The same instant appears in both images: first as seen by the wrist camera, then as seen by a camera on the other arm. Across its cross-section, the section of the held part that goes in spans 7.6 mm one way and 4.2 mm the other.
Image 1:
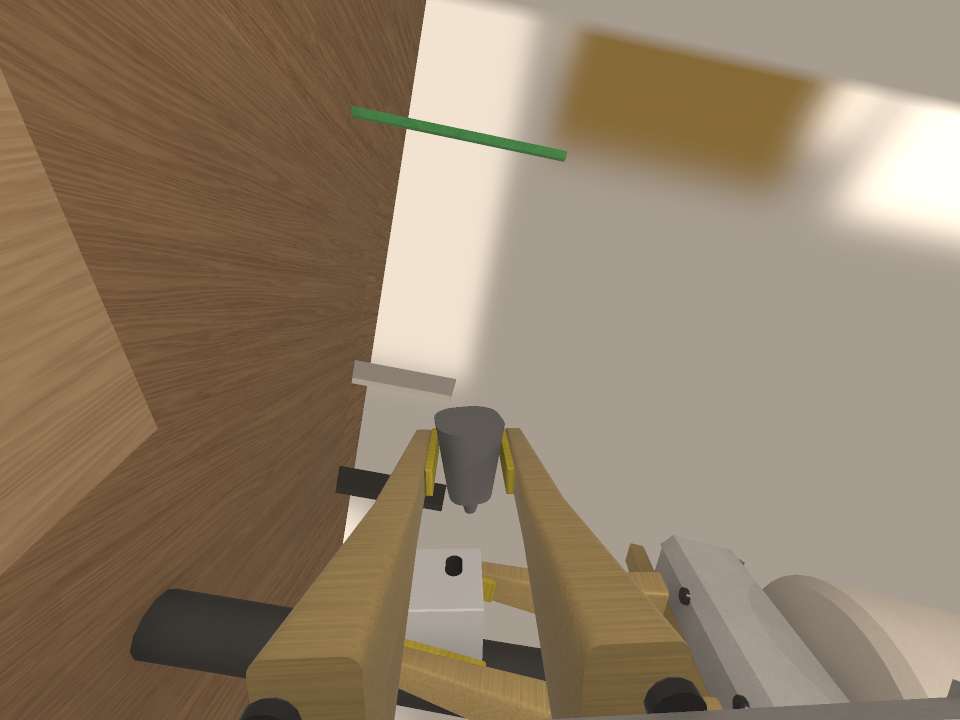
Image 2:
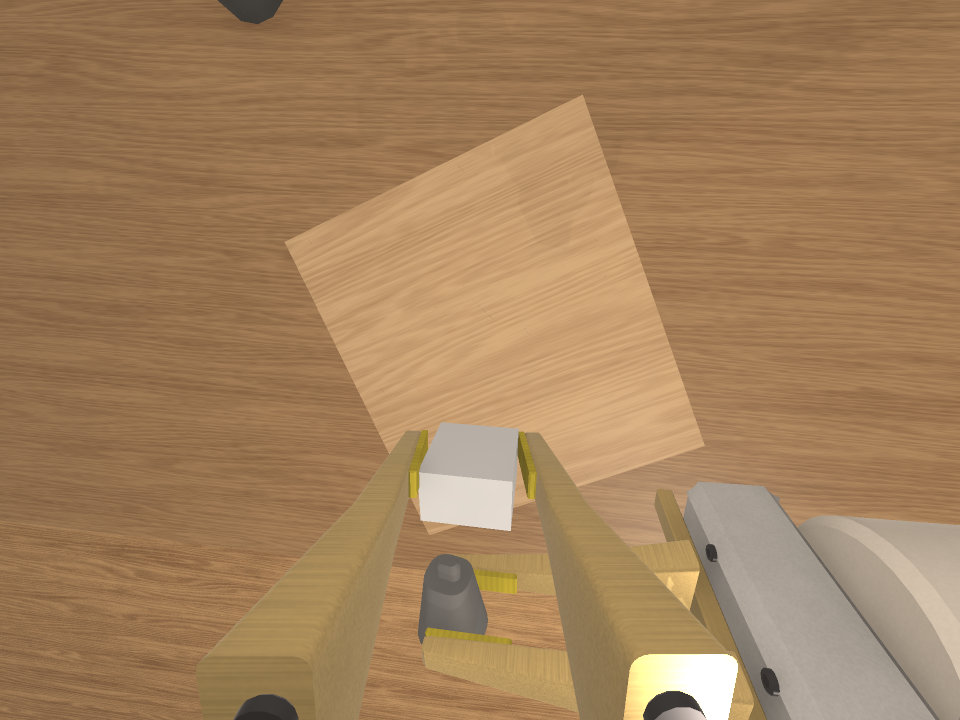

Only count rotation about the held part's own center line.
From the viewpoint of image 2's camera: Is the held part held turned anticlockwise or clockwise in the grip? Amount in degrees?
Clockwise, 11°
